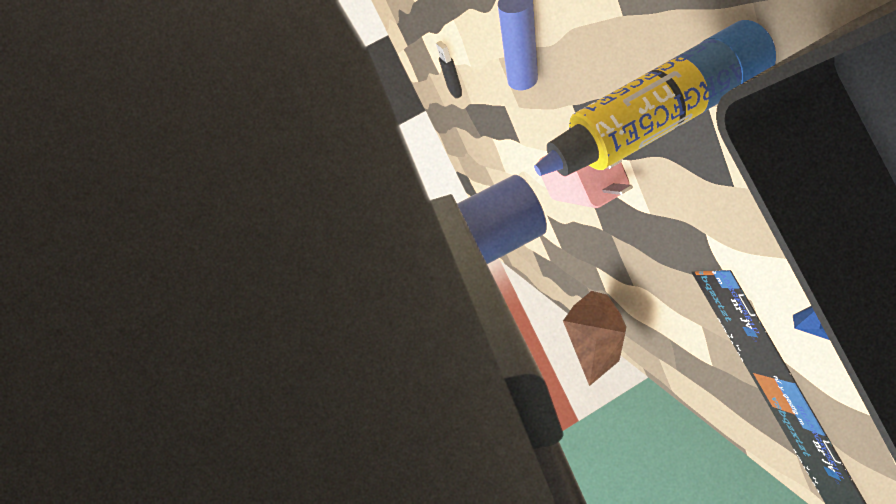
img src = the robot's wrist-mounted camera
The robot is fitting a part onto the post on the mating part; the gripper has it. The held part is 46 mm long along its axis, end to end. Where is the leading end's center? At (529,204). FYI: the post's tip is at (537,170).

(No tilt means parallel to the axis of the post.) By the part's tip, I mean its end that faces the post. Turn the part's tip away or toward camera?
toward
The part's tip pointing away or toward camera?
away
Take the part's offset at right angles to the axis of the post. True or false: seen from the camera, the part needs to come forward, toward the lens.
False
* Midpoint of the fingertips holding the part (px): (454,234)
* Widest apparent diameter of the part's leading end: 67 px
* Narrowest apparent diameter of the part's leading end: 20 px
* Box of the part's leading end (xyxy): [512, 173, 547, 234]
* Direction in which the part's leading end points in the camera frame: [0.88, -0.46, 0.13]
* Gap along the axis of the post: 9.4 mm
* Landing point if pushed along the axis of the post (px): (562,185)
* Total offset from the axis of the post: 12.9 mm
